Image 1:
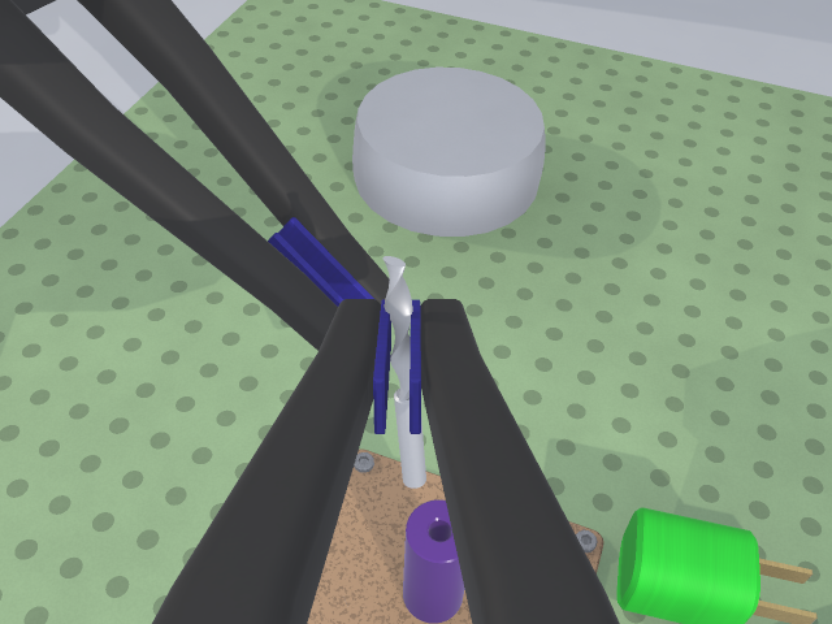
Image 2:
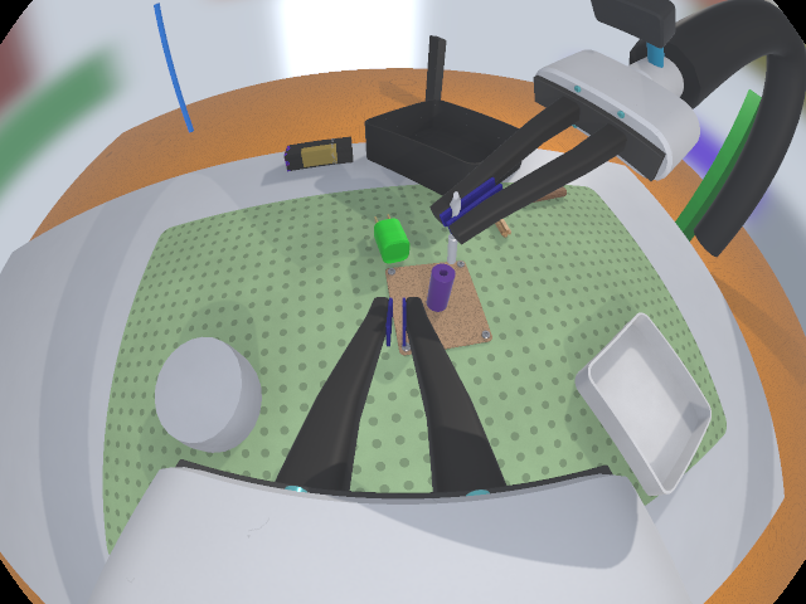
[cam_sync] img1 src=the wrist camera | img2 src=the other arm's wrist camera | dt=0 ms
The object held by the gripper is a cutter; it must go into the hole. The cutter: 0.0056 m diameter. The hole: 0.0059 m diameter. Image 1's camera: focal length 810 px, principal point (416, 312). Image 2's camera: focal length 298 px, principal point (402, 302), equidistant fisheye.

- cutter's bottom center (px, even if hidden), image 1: (414, 480)
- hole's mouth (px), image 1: (440, 529)
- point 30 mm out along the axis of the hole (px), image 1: (447, 467)
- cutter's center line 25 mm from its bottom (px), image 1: (407, 402)
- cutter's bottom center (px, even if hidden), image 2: (451, 261)
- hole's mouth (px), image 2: (443, 272)
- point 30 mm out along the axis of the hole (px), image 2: (449, 242)
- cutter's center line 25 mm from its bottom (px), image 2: (453, 239)
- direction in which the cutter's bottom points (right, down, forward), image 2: [0.10, 0.39, 0.91]
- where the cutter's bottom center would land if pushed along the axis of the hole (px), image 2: (446, 280)
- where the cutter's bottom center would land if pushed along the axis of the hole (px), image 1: (412, 522)
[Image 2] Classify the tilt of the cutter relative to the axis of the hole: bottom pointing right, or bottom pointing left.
right
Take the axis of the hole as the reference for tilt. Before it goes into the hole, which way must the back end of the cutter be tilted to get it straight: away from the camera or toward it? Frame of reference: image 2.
The back end must be tilted 12.3° away from the camera.
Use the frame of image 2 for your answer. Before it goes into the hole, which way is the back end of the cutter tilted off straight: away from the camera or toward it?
The back end is tilted 12.3° toward the camera.
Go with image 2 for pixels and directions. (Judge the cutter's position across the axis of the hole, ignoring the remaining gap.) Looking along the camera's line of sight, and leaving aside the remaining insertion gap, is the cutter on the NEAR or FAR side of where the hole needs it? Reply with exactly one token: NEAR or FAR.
NEAR
